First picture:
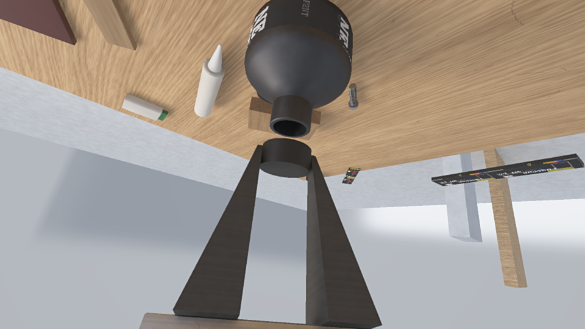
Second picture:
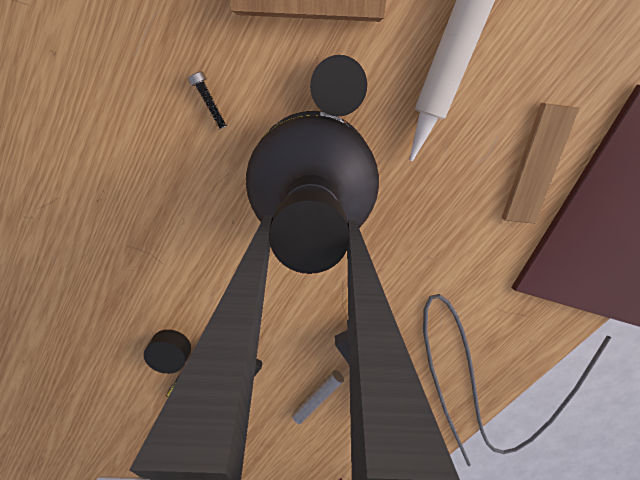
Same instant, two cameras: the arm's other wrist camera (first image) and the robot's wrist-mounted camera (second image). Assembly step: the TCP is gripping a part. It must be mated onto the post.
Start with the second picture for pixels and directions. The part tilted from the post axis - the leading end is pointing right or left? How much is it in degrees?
0°
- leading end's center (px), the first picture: (287, 148)
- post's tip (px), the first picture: (289, 128)
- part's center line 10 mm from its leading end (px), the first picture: (285, 164)
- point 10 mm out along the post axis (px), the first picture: (287, 143)
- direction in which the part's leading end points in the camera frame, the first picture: [0.12, -0.94, 0.33]
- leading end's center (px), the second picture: (310, 224)
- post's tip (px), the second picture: (311, 212)
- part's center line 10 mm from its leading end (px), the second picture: (309, 234)
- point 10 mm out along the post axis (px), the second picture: (310, 221)
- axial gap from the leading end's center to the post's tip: 13 mm
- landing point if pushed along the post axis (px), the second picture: (310, 212)
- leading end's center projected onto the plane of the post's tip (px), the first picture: (289, 128)
